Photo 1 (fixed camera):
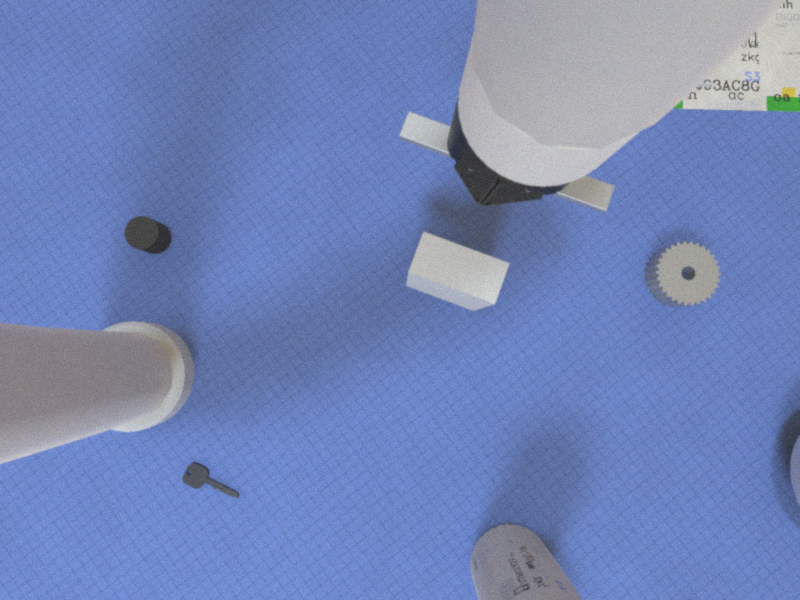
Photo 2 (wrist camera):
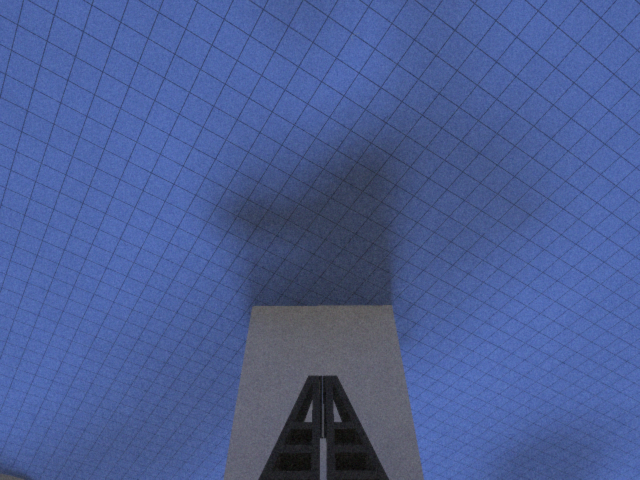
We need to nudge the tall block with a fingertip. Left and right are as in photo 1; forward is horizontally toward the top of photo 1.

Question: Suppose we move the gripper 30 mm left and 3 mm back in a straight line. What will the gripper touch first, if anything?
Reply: Nothing
